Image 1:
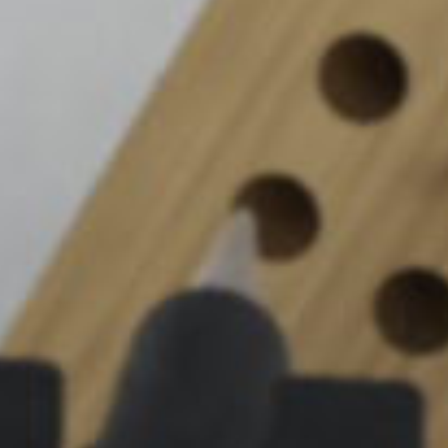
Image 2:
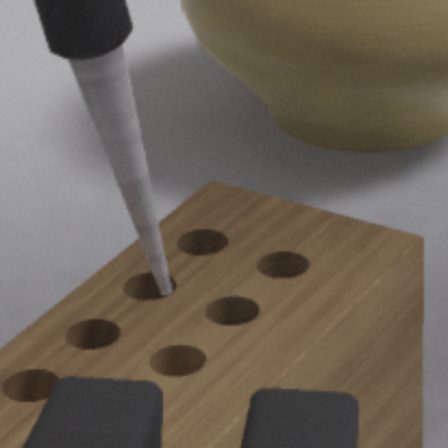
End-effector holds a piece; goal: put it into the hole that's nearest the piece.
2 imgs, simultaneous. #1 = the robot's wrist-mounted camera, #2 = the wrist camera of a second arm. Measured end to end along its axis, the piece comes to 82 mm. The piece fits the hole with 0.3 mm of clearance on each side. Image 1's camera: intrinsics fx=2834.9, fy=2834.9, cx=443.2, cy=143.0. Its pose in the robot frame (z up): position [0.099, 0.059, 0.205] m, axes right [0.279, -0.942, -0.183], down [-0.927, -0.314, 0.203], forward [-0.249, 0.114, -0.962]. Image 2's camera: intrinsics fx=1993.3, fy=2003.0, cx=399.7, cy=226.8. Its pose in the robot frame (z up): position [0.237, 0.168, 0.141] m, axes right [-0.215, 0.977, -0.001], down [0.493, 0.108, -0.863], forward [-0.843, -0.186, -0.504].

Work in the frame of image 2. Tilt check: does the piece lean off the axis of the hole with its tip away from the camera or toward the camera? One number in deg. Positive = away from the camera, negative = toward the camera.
-2
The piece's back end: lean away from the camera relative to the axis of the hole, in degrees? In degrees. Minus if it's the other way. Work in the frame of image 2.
2
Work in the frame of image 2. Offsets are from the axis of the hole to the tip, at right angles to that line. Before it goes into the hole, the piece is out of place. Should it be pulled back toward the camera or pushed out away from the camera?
Pushed out
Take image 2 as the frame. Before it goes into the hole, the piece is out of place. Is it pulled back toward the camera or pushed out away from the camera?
Pulled back
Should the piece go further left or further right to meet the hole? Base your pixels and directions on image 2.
right
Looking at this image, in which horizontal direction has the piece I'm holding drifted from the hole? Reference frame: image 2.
To the left.
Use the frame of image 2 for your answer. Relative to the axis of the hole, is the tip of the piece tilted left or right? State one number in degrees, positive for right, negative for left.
11
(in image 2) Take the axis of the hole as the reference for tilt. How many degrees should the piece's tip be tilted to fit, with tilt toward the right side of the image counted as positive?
-11°
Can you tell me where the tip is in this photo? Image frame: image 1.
(243,218)
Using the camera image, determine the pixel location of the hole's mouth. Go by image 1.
(275,217)
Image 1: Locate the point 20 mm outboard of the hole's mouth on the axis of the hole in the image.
(207,282)
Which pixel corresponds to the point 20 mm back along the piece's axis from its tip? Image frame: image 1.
(225,295)
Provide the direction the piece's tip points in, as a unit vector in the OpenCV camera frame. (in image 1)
[-0.01, -0.23, 0.97]
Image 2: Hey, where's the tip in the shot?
(166,292)
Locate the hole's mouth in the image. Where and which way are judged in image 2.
(177,360)
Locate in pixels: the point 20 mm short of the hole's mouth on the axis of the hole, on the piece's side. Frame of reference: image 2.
(168,225)
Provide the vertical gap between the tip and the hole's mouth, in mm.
12.1
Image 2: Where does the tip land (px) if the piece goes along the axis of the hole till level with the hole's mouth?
(172,373)
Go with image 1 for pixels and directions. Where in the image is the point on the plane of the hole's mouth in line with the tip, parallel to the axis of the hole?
(283,182)
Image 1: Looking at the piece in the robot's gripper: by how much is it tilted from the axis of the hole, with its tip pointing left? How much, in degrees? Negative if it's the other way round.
11
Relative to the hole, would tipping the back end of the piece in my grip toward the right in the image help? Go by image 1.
No
